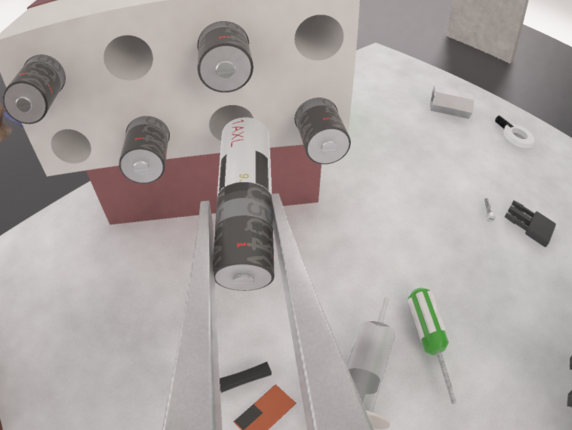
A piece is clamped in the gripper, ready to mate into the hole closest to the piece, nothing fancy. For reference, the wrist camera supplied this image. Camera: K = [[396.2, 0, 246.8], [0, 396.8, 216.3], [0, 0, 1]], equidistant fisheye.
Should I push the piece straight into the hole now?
No. Tilt the piece's rear end 5.8 degrees to the right and 7.1 degrees nearer to the camera, pivoting on its tip. Move the piece 0.57 cm to the left and 0.46 cm further from the camera. Then guide it straight in.

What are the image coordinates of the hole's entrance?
(231, 124)

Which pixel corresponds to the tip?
(245, 135)

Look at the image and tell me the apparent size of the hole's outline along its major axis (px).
46

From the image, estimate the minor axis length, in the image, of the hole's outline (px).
38

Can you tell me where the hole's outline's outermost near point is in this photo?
(229, 105)

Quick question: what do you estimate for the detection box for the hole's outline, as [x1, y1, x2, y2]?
[208, 104, 254, 142]

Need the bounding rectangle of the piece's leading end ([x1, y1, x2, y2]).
[221, 116, 269, 151]

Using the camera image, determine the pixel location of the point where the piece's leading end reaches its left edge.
(222, 136)

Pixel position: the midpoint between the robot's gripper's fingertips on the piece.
(240, 208)

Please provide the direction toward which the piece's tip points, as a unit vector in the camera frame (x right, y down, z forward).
[0.01, -0.81, 0.59]

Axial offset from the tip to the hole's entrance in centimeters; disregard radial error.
1.68 cm

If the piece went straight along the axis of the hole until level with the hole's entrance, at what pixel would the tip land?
(242, 115)

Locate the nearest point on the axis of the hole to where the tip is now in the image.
(233, 144)

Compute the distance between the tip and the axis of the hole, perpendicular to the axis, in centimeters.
0.73
